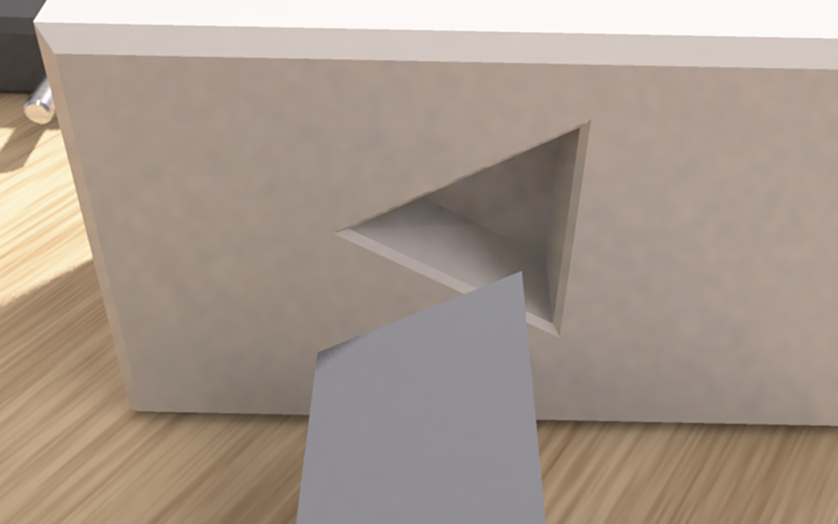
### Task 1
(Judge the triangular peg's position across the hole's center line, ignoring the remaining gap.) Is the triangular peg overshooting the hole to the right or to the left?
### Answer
left

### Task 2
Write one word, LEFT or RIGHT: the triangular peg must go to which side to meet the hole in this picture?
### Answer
RIGHT

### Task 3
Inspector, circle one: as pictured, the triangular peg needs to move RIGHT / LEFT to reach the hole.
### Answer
Right

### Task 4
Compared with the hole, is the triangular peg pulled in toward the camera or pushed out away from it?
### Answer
Pushed out

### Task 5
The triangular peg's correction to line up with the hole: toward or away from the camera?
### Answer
Toward
